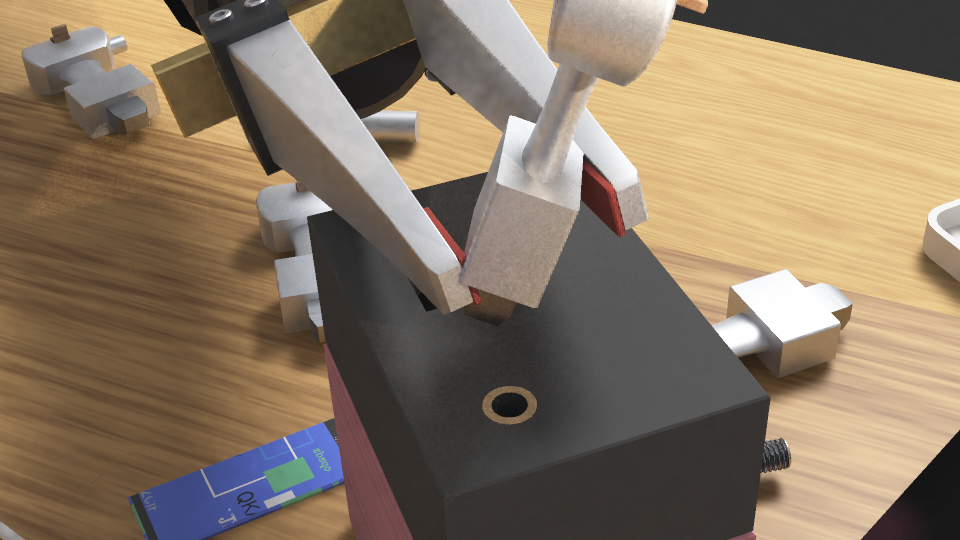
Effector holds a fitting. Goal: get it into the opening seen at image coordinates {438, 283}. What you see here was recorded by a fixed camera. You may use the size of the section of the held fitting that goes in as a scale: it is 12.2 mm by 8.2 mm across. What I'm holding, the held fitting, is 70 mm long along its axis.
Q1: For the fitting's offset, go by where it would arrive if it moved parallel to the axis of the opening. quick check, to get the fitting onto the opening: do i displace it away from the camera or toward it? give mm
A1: away from the camera, 22.0 mm
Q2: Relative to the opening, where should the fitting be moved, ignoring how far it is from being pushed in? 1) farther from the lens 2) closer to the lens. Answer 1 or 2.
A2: 1
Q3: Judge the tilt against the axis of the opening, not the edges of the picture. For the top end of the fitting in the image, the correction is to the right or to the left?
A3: left
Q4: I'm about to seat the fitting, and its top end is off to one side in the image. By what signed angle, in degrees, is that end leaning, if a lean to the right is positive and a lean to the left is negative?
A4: 21°
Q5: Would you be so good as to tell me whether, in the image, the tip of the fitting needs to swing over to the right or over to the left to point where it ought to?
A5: It needs to swing 21° over to the right.
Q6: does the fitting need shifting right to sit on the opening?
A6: no
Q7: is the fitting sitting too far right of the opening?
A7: yes
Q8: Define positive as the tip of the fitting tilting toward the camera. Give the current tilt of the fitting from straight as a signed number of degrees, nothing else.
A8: 6
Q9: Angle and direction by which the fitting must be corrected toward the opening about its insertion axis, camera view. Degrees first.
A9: 28° counterclockwise
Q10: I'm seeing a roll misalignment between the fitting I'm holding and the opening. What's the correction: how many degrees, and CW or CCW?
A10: 28° CCW
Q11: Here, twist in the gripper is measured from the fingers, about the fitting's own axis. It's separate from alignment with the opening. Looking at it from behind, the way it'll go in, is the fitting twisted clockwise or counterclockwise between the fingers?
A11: clockwise
